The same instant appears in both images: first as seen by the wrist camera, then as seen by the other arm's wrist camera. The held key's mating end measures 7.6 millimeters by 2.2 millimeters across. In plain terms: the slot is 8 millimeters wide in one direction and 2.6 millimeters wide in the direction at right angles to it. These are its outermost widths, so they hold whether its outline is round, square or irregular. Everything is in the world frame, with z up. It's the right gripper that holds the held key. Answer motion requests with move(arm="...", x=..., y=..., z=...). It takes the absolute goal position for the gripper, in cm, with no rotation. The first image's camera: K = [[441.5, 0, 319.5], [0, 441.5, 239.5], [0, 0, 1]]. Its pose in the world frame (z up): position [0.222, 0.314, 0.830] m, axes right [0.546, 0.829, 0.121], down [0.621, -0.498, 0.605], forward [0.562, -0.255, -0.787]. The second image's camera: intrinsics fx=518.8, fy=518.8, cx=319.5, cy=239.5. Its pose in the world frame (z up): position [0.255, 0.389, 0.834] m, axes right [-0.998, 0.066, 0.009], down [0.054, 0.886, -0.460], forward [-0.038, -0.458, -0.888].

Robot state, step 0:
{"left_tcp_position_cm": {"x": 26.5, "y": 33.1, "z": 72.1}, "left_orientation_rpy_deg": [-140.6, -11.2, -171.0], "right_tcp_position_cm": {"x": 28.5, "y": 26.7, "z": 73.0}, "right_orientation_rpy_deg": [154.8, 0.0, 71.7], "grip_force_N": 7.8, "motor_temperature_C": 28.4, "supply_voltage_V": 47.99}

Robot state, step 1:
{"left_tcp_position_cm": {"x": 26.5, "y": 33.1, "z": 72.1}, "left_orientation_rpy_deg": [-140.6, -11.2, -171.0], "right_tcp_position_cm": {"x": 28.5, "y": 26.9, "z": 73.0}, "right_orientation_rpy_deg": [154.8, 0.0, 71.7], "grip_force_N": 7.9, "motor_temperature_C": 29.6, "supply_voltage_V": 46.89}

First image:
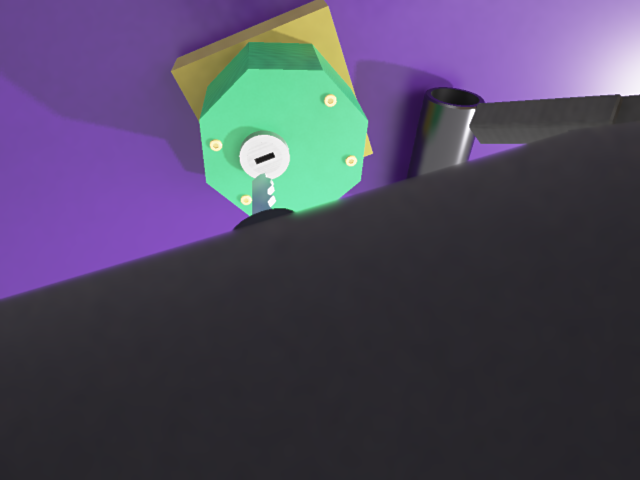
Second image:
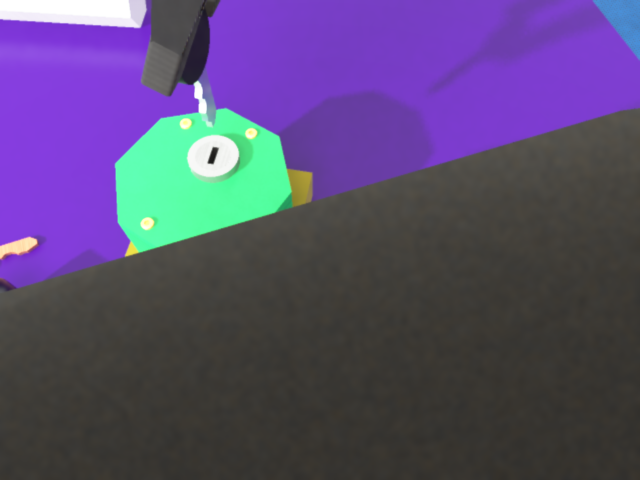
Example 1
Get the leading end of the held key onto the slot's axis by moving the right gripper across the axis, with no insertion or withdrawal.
move(arm="right", x=28.8, y=26.8, z=73.0)
